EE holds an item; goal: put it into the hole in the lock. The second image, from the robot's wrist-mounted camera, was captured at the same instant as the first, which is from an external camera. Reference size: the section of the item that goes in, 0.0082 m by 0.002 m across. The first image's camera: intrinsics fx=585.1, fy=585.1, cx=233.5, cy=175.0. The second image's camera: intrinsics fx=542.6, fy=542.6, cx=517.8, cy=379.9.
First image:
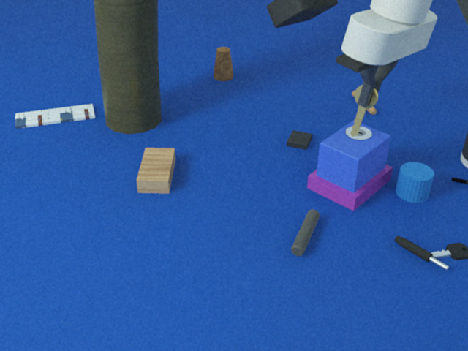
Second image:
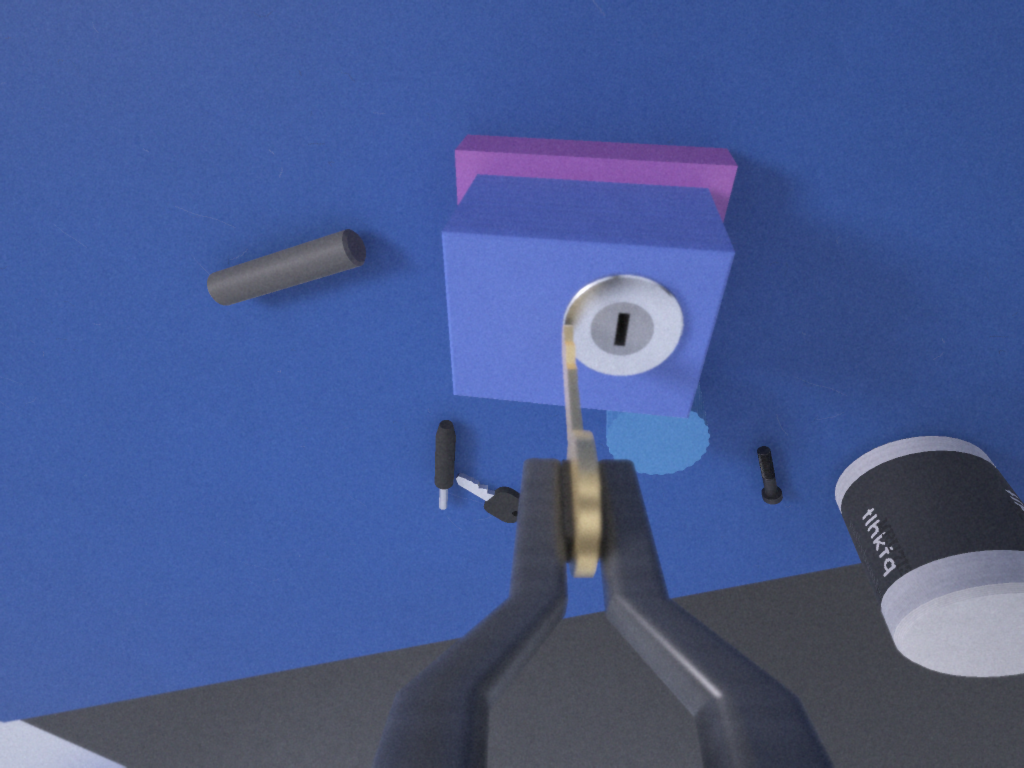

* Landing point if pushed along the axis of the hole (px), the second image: (567,326)
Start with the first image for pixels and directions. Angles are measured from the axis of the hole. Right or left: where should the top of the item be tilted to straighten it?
left
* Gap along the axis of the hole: 0.1 cm
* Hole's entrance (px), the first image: (358,132)
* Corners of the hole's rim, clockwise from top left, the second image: (618,312), (630,313), (625,346), (613,345)
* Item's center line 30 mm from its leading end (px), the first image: (361,110)
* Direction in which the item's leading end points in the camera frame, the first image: [-0.18, 0.81, 0.56]
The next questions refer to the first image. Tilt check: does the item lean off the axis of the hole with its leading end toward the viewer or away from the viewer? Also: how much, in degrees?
Toward, 3°
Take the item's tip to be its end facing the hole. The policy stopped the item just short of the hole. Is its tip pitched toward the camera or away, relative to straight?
Its tip is pitched toward the camera.
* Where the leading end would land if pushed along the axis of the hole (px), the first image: (352,137)
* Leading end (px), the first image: (352,136)
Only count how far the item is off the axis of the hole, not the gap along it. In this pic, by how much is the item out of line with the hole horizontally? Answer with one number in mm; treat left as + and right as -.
+6 mm
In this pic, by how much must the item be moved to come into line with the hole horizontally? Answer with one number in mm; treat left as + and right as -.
-6 mm
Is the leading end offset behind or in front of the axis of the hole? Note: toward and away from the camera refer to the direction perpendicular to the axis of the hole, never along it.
In front
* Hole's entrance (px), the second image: (621,329)
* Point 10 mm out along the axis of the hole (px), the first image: (359,123)
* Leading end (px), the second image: (566,329)
